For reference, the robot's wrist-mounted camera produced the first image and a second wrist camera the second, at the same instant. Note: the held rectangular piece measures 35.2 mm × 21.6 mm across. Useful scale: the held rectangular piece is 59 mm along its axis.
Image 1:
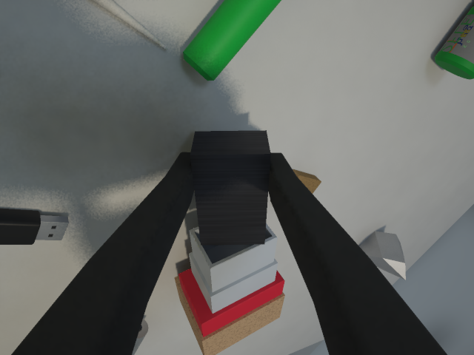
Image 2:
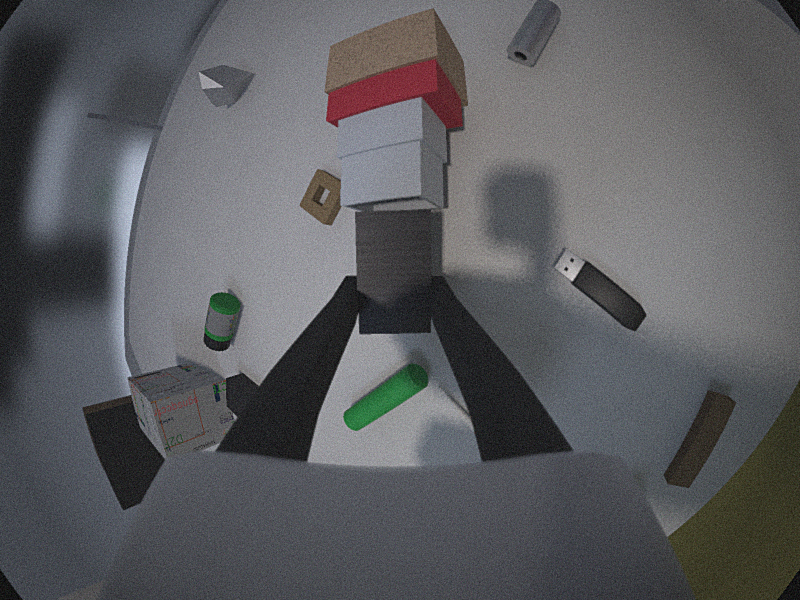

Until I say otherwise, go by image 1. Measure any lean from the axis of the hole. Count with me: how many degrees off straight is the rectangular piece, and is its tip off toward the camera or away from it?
5 degrees, toward the camera.

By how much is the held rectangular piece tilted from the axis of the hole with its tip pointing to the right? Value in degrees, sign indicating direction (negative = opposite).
1

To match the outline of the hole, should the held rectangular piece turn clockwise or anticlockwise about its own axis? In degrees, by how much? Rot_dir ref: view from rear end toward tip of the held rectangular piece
28° anticlockwise

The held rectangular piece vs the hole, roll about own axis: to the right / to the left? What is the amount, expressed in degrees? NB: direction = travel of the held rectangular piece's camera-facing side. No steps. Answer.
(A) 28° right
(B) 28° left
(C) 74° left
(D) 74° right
B
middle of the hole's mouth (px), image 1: (232, 233)
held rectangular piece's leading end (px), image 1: (232, 230)
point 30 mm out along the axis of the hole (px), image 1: (233, 198)
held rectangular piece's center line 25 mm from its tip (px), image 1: (231, 197)
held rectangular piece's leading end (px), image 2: (392, 212)
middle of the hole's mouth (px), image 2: (392, 206)
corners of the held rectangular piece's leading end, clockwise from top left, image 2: (355, 211), (430, 210), (425, 214), (360, 215)
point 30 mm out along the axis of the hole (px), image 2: (392, 265)
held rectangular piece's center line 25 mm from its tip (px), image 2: (393, 262)
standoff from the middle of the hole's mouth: 3.5 mm
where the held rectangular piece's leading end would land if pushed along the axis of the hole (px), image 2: (392, 205)
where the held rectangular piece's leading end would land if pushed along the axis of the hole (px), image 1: (232, 234)
